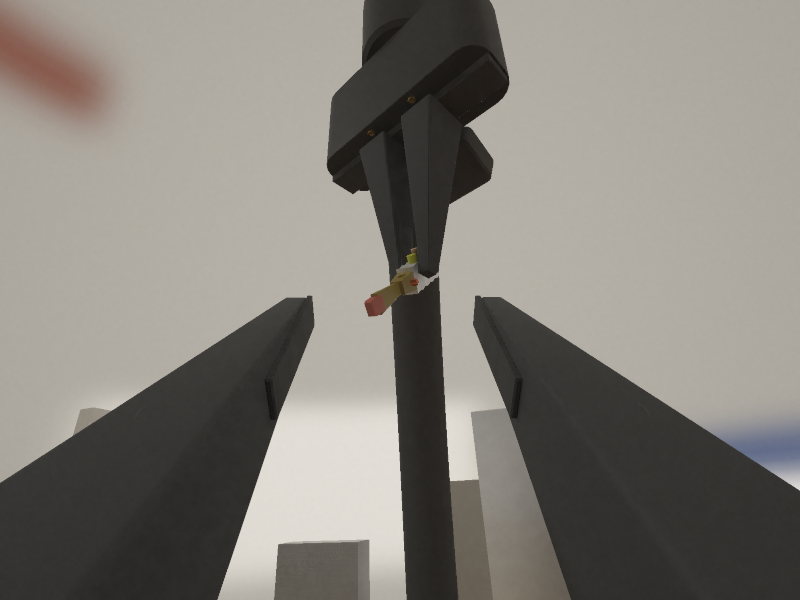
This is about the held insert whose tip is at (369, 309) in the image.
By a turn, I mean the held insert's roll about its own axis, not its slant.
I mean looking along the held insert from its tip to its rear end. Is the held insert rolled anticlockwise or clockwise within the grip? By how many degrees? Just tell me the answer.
15 degrees clockwise

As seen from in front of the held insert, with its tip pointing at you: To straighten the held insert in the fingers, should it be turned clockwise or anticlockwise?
anticlockwise

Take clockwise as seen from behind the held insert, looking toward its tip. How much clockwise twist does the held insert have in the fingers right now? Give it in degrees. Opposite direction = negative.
-15

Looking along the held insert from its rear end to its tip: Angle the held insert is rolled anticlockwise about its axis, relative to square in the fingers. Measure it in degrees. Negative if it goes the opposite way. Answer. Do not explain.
15
